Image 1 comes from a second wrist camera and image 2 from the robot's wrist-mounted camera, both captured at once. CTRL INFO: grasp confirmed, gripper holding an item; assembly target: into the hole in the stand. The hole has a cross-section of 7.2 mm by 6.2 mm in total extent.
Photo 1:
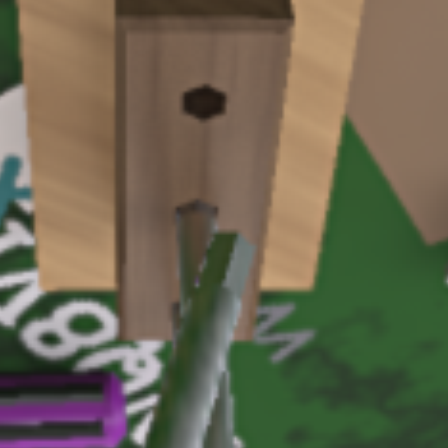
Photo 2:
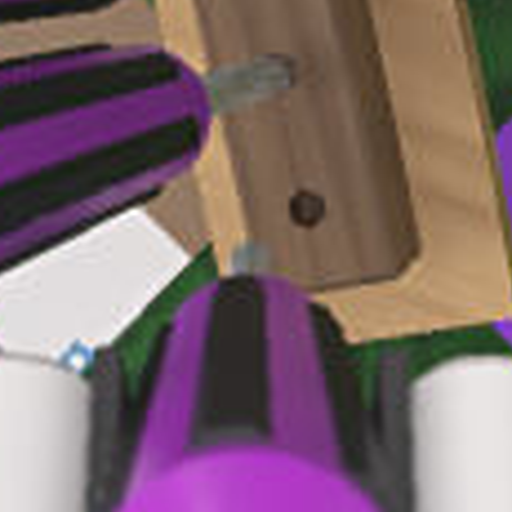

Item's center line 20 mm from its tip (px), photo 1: x=197, y=362
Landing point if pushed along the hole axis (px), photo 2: x=299, y=223

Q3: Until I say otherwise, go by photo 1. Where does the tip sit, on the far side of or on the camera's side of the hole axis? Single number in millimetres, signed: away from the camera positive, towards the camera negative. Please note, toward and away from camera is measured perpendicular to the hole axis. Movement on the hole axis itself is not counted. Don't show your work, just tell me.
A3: -2

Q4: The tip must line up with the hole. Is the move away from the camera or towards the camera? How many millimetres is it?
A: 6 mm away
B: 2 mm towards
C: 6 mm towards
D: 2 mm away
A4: D
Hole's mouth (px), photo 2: x=307, y=209
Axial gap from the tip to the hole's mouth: 31 mm

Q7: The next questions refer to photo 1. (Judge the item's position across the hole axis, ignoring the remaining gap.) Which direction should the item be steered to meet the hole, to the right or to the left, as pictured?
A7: It should be steered to the left.
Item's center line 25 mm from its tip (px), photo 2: x=251, y=284
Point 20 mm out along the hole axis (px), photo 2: x=278, y=230
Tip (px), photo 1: x=231, y=245

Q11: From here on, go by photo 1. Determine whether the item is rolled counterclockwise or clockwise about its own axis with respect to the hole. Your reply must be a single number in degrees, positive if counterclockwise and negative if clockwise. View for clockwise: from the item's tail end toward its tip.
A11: -13.3
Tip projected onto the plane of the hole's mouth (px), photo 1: x=217, y=93

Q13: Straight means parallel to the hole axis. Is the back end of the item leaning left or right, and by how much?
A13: Left, 15.6°

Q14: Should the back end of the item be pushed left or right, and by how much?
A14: Right, 15.6°
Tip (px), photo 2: x=251, y=259
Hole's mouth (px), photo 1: x=203, y=103
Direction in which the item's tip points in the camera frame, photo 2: [-0.02, -0.33, 0.94]
